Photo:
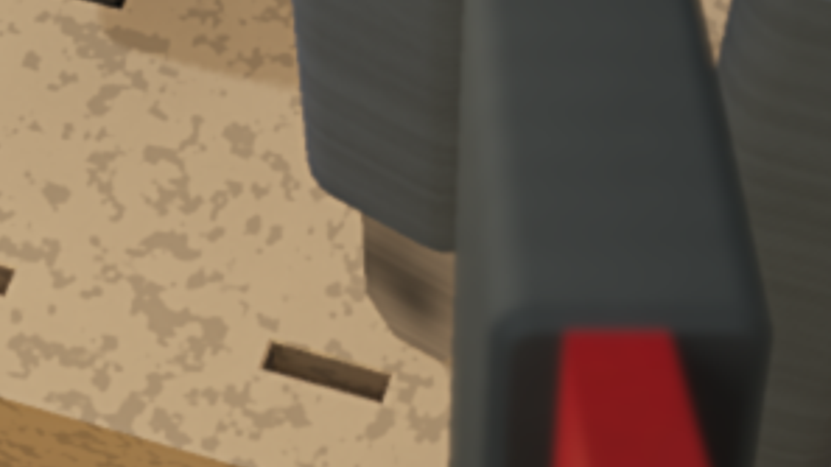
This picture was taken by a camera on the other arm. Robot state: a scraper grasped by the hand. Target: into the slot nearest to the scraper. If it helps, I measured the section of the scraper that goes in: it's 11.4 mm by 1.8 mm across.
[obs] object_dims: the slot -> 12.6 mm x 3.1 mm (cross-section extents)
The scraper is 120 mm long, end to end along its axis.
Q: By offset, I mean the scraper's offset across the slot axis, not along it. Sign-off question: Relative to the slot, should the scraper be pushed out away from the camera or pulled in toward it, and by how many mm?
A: In toward the camera, 2.0 mm

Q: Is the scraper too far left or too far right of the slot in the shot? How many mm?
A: Right, 9.4 mm

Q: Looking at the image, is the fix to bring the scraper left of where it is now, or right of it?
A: The fix is to bring it left.

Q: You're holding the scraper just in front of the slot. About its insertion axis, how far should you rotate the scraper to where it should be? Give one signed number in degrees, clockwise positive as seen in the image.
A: -14°

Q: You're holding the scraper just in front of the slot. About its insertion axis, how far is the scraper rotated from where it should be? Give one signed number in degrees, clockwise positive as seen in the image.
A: +14°
